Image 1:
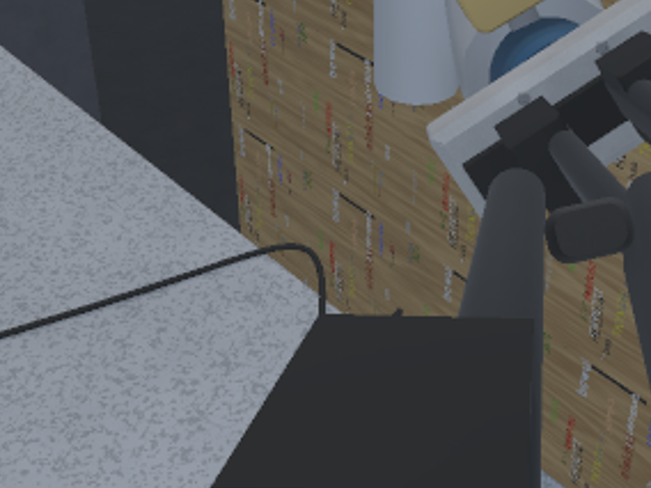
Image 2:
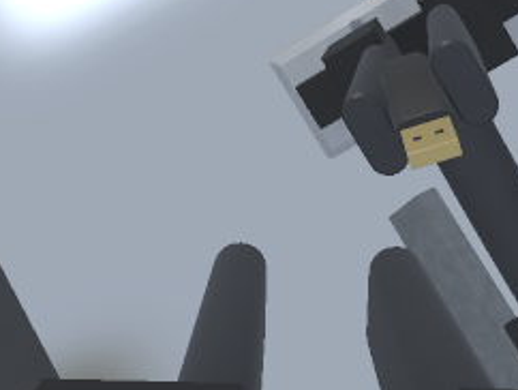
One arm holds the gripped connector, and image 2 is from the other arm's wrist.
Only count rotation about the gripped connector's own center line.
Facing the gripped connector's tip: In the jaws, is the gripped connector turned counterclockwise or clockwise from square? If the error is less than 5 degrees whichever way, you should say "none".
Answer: Clockwise
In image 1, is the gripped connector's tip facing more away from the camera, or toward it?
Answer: Away
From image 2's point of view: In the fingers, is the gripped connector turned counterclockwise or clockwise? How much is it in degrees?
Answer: Clockwise, 14 degrees
